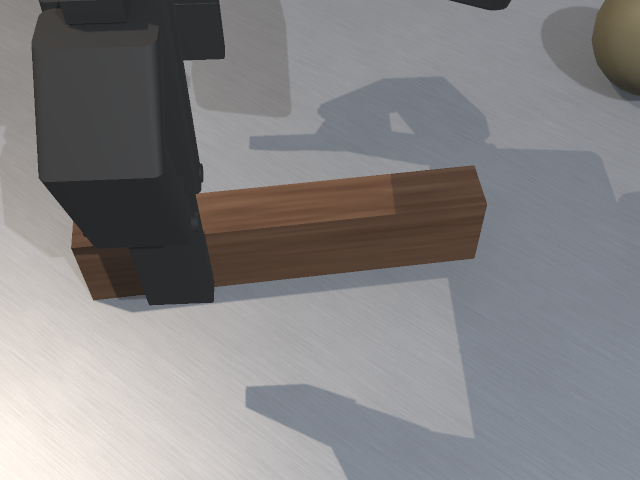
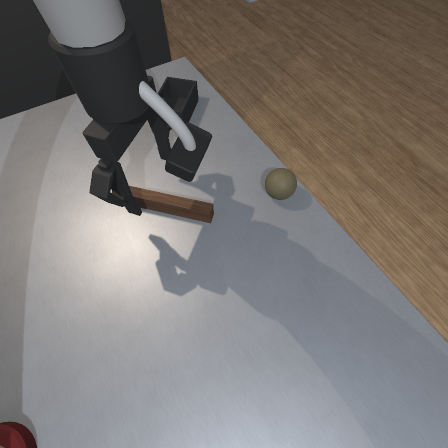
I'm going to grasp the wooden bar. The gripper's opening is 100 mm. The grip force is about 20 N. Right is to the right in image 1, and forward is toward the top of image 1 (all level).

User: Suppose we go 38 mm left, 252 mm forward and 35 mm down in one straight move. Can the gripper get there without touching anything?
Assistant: No.
